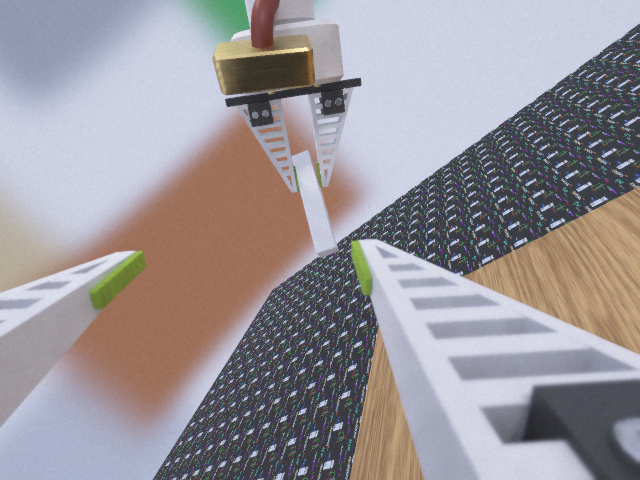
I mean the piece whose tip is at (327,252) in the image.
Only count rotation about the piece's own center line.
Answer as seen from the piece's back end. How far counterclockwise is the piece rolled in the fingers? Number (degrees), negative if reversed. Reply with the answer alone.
-15
